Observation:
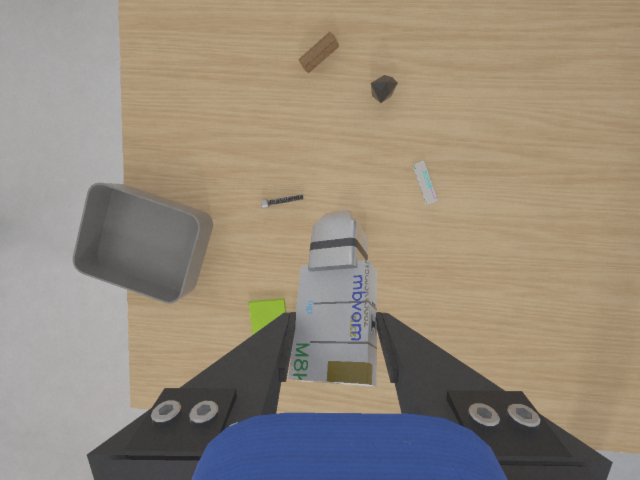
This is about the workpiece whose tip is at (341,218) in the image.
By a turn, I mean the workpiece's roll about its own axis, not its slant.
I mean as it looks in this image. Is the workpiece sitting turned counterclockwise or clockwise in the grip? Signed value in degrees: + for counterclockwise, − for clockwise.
22
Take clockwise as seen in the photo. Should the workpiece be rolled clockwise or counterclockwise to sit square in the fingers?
clockwise
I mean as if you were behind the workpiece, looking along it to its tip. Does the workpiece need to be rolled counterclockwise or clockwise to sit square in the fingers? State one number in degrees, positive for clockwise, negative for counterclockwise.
22
